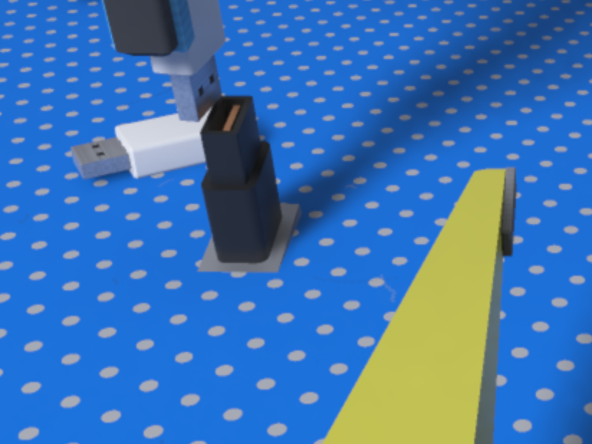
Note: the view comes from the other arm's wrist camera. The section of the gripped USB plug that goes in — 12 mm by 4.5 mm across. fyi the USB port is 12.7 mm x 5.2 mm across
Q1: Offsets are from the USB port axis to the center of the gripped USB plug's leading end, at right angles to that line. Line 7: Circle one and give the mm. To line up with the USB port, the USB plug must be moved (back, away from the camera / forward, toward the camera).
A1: Forward, toward the camera, 2.4 mm

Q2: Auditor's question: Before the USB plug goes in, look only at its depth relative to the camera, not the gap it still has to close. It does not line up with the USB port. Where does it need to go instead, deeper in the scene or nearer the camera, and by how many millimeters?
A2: Nearer the camera, 2.4 mm
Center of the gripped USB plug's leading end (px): [201, 107]
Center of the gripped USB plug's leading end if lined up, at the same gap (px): [226, 109]
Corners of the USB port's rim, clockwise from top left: [221, 98], [245, 99], [232, 130], [207, 130]
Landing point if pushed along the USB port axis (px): [202, 112]

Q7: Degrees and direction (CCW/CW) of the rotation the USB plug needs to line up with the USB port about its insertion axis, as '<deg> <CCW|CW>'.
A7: 9.9 CCW

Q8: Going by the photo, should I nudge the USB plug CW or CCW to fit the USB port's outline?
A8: Nudge it 9.9° CCW.
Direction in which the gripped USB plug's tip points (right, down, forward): [0.01, 0.83, 0.56]
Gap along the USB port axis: 1.2 mm
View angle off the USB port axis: 59.3°
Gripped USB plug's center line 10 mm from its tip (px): [192, 65]
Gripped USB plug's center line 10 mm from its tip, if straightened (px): [192, 66]
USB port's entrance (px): [226, 114]
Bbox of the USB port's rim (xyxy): [207, 98, 245, 130]
